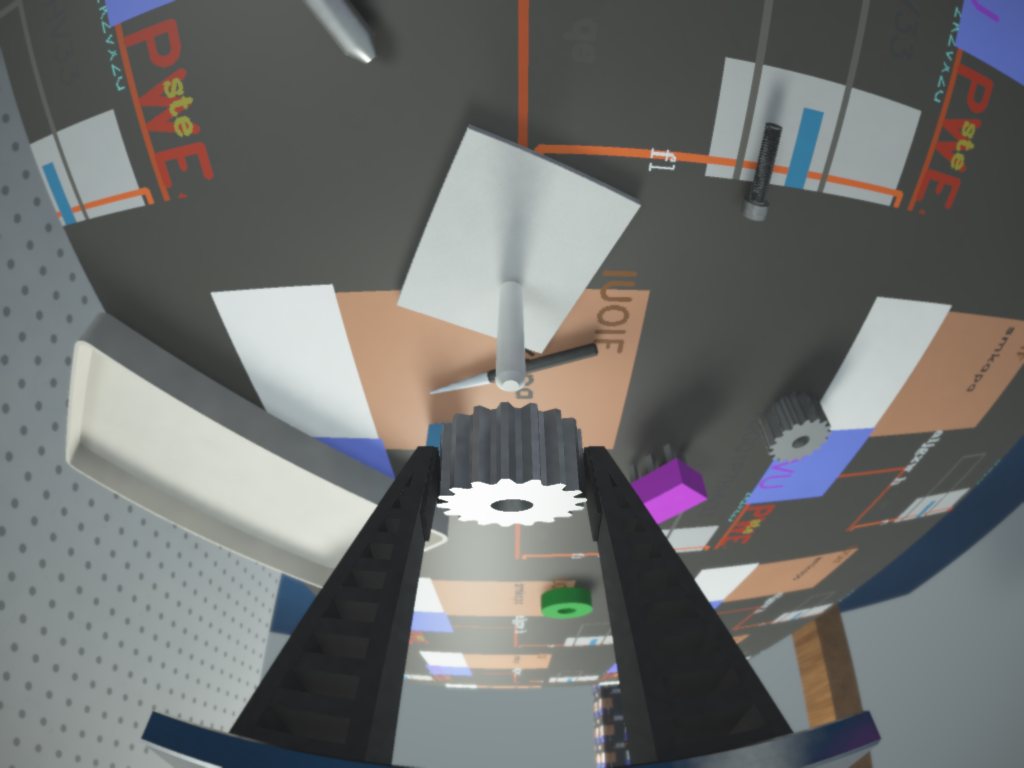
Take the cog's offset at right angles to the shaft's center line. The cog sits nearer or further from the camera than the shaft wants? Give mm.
Nearer, 2 mm.

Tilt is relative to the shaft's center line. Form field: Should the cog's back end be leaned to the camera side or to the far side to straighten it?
The back end should be leaned 12° to the camera side.

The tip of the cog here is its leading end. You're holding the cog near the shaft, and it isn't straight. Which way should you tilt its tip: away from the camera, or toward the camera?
away

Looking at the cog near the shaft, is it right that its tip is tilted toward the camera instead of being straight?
Yes
